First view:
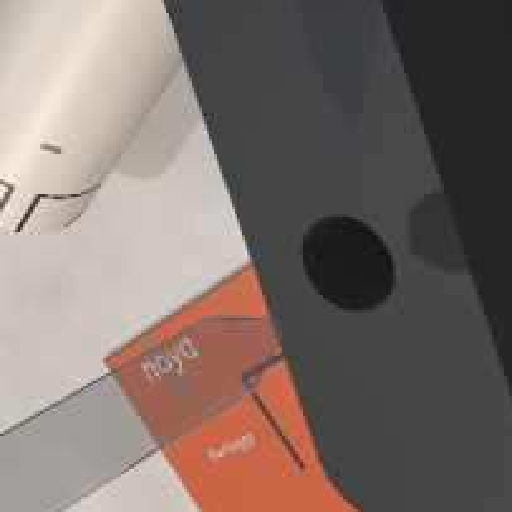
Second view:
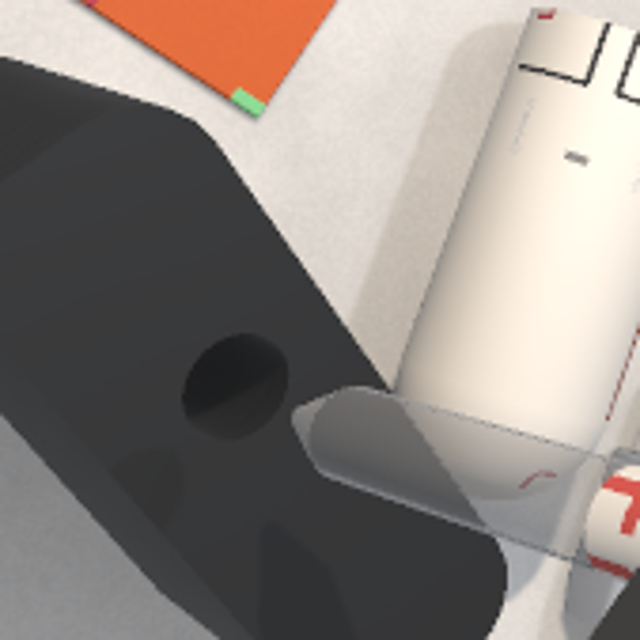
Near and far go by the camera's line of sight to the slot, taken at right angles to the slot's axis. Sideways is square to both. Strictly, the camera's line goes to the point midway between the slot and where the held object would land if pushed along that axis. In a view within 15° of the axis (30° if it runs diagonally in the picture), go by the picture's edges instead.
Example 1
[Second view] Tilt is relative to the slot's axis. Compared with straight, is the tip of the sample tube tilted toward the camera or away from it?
The tip is tilted 1.7° toward the camera.

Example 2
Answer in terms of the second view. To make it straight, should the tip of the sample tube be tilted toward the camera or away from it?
The tip should be tilted 1.7° away from the camera.

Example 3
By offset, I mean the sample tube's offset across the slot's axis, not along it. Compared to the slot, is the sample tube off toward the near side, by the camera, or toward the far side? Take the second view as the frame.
Toward the near side, 2 mm.

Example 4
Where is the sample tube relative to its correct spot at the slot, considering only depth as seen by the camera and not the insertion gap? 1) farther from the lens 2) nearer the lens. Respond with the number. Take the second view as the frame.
2

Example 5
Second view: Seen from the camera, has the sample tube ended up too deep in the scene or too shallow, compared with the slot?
Too shallow

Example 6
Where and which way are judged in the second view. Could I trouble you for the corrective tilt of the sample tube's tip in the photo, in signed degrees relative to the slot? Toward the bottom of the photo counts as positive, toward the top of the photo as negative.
-6.2°

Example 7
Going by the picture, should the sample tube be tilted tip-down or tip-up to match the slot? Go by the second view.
tip-up

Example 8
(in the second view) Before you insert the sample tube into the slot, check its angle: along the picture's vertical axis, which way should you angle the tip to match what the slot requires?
Up
